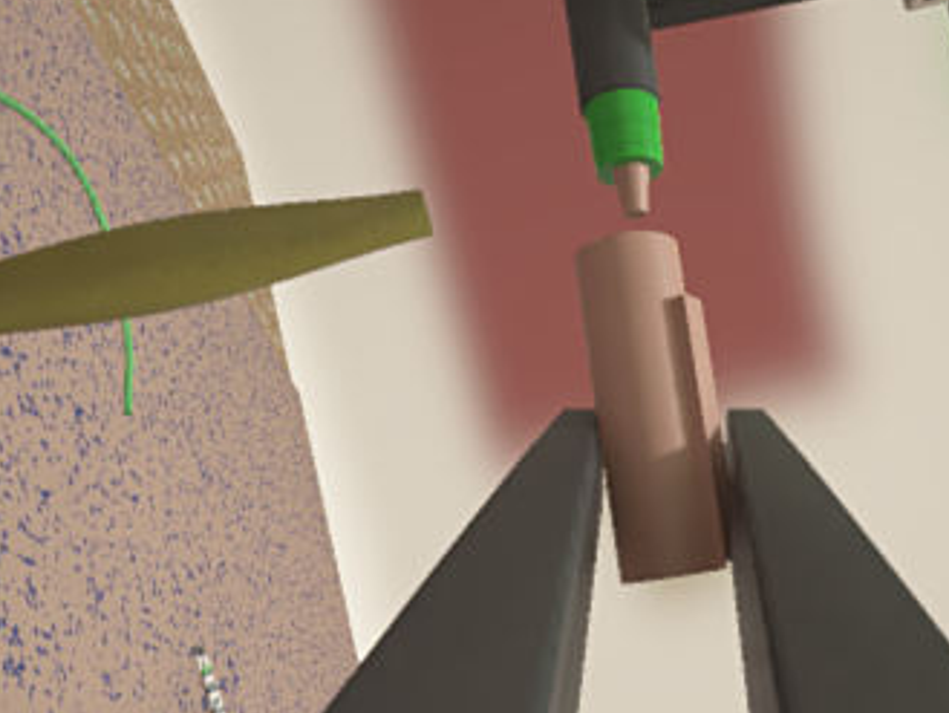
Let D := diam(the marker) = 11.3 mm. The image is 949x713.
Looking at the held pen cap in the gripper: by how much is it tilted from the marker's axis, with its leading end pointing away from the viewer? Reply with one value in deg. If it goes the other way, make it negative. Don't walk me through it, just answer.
-0.2

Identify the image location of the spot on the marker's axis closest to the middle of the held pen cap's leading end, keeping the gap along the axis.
[640, 243]

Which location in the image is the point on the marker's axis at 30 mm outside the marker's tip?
[665, 409]

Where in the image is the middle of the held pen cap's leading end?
[625, 250]

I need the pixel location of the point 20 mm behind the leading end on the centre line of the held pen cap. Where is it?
[644, 378]

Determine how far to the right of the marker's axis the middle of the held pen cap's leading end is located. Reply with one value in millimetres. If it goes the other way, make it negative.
-2.5

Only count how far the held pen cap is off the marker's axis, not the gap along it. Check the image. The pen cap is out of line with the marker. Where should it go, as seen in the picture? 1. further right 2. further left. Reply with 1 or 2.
1

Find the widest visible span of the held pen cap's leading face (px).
104

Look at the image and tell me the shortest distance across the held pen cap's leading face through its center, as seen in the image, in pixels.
37

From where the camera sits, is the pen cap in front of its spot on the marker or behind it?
behind

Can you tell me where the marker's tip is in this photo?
[636, 214]

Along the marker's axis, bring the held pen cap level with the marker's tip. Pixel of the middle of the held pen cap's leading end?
[620, 222]

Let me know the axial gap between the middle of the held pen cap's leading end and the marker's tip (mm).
4.5

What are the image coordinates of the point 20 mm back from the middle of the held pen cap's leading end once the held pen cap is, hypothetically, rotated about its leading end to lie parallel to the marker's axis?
[643, 378]

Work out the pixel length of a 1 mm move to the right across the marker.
6.6
